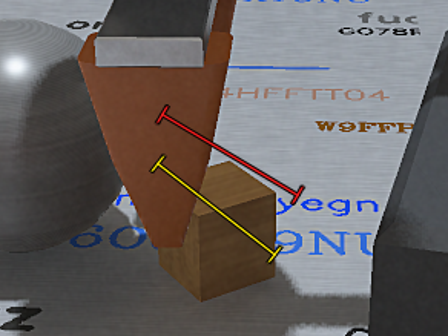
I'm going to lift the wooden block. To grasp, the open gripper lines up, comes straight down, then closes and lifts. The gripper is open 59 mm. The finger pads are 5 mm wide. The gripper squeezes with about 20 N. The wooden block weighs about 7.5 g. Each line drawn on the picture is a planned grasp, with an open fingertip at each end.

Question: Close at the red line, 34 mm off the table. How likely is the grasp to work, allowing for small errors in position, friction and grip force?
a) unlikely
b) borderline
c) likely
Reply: a
